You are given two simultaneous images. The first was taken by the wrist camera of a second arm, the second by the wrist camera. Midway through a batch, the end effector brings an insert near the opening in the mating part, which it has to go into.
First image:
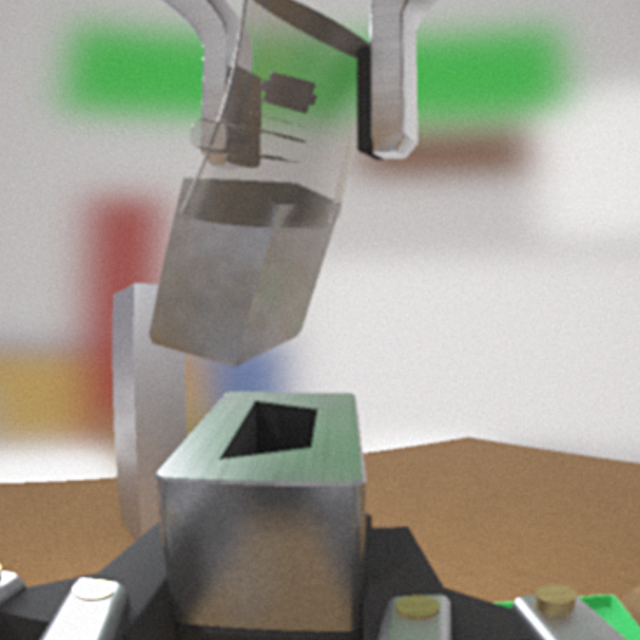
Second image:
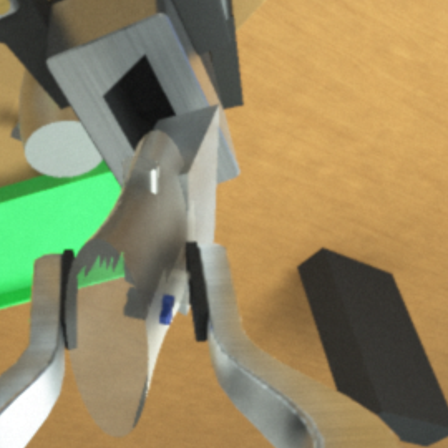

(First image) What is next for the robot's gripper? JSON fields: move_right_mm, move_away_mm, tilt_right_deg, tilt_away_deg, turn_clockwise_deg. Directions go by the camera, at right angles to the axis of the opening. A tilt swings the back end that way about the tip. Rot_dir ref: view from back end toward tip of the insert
{"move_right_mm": 5.2, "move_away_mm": -3.9, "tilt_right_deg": -15, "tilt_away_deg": 16, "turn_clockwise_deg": -21}
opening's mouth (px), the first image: (277, 425)
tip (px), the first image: (240, 336)
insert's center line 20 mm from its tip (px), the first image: (275, 208)
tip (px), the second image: (189, 166)
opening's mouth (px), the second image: (149, 123)
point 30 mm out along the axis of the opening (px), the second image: (162, 231)
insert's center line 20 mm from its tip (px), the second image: (158, 233)
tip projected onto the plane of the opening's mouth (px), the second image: (181, 123)
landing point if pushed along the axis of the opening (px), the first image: (242, 419)
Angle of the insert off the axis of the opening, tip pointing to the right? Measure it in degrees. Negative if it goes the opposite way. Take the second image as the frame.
20
